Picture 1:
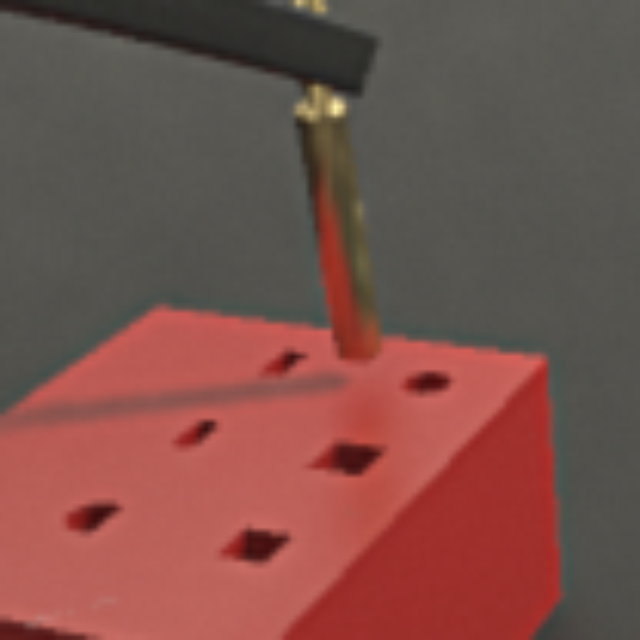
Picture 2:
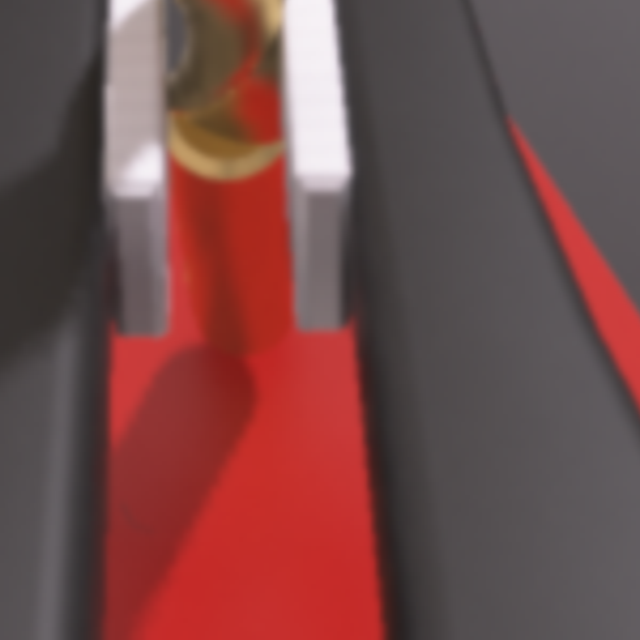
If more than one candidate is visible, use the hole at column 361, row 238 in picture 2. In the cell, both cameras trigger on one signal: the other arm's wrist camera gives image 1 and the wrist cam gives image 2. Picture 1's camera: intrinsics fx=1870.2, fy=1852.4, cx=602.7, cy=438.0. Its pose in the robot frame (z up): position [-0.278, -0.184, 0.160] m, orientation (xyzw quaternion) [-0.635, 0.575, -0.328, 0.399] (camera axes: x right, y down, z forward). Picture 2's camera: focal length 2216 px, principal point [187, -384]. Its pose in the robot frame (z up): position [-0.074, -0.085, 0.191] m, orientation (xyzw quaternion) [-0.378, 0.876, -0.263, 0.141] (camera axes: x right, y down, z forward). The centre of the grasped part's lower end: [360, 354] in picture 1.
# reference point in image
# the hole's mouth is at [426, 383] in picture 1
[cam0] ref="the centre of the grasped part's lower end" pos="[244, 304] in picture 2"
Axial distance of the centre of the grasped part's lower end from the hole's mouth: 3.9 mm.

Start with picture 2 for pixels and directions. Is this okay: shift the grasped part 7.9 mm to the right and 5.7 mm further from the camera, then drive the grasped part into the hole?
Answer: Not yet. Swing the grasped part's top 3° further from the camera, pivoting on its bottom. Then make that move, and push it straight in.
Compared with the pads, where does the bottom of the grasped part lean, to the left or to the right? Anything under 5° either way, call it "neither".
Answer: neither
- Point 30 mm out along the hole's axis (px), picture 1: [407, 189]
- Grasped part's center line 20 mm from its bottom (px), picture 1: [339, 228]
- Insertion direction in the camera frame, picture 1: [0.04, 0.88, 0.47]
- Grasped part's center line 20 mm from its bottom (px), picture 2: [236, 214]
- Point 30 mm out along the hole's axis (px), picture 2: [371, 62]
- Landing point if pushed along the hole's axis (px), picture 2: [246, 322]
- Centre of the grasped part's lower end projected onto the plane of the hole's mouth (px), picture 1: [363, 378]
